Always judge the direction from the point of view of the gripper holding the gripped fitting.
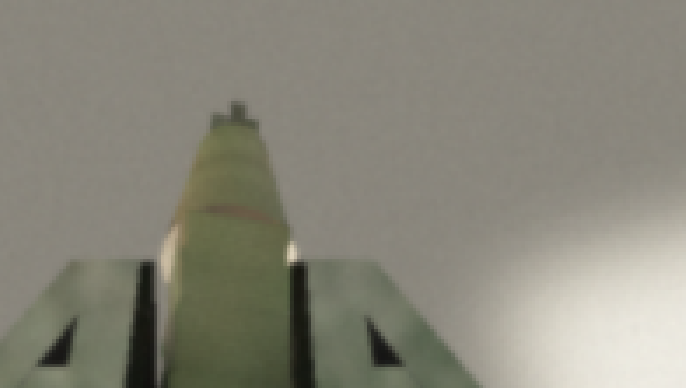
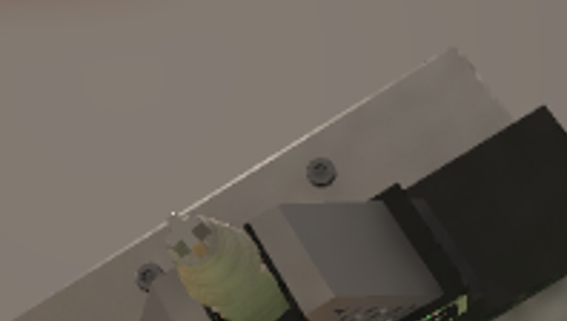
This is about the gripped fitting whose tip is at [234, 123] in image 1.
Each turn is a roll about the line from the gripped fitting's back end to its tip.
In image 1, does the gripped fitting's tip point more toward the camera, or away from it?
Away
